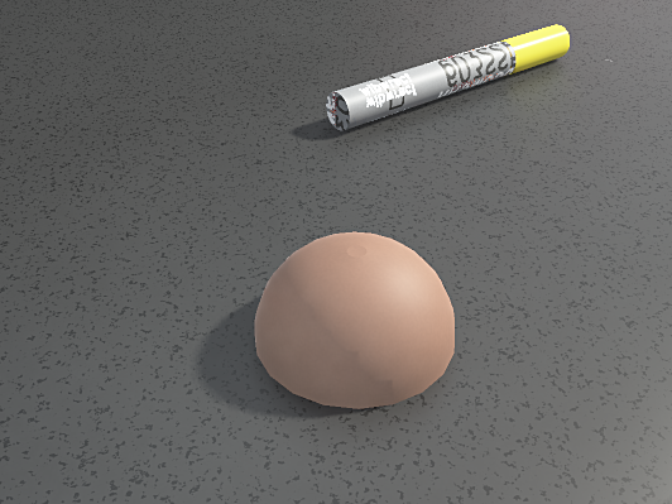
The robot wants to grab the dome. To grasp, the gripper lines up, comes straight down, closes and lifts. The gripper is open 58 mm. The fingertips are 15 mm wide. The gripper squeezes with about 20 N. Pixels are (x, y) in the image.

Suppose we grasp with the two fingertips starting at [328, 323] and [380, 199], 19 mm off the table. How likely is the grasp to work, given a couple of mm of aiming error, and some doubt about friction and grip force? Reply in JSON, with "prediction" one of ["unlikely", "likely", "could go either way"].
{"prediction": "unlikely"}
